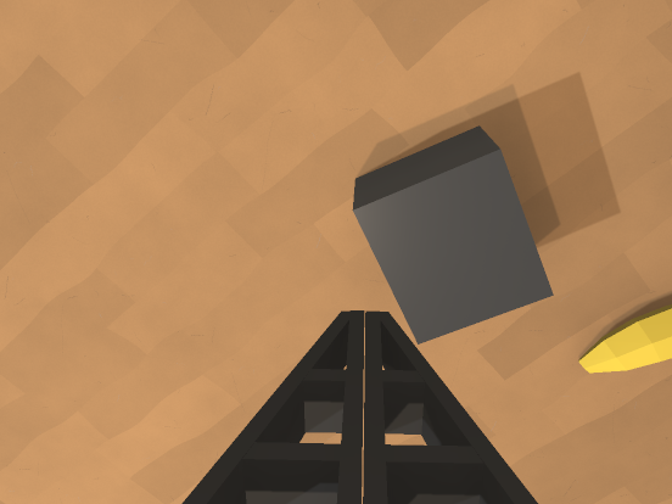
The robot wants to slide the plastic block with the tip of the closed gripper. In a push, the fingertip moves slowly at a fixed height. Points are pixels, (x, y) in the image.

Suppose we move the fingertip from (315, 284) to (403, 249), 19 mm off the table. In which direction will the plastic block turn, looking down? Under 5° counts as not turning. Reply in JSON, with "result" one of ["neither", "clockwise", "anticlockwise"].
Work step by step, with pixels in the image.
In the image, it goes mostly right.
The center of mass is at (449, 233).
The push's line passes through the center of mass.
Pushing right, through the center of mass, slides it with almost no turn.
Answer: {"result": "neither"}
